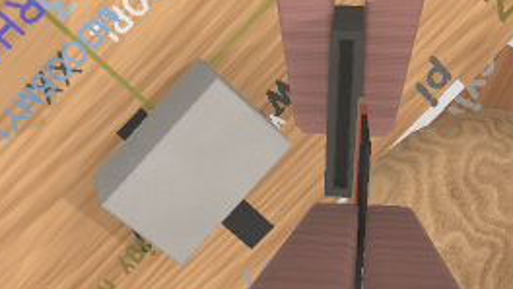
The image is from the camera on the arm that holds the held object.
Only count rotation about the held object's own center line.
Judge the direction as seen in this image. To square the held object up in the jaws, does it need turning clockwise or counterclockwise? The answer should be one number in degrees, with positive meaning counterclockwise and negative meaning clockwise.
+1
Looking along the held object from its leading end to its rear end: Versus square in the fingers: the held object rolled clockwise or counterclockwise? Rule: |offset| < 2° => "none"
none
